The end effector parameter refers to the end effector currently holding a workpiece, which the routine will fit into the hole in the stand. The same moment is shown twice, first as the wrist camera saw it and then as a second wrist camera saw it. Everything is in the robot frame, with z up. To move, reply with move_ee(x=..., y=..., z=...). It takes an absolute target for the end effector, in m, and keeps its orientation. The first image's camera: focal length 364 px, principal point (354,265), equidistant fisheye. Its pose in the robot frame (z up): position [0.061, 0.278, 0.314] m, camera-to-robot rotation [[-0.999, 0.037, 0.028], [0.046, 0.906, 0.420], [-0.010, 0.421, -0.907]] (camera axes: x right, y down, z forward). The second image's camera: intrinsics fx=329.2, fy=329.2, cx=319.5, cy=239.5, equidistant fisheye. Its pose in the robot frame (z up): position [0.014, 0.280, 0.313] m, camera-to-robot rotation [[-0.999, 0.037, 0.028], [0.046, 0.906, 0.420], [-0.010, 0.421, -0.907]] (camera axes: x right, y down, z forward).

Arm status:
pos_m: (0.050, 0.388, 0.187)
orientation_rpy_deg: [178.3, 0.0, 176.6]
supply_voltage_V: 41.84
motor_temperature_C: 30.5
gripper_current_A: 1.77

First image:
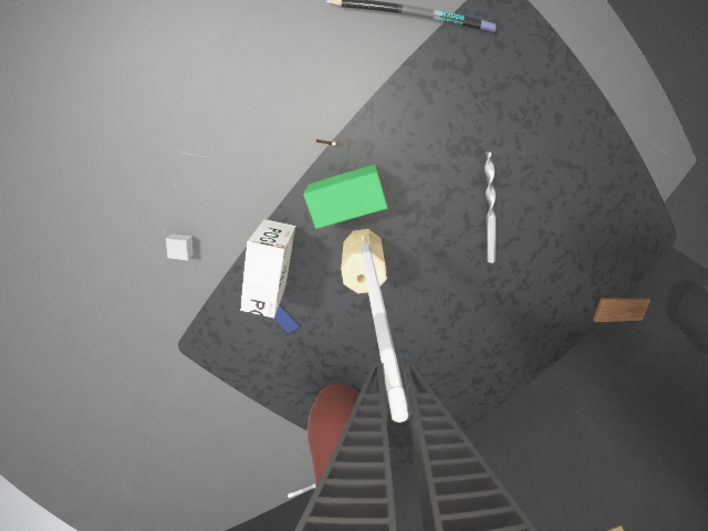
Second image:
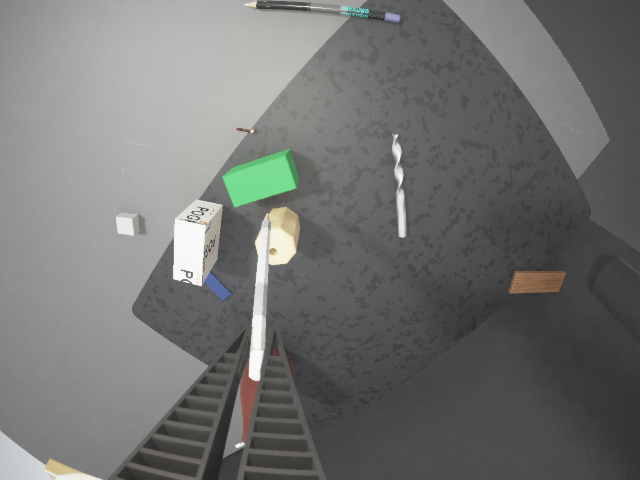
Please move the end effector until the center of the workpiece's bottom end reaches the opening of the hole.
move_ee(x=0.052, y=0.430, z=0.169)
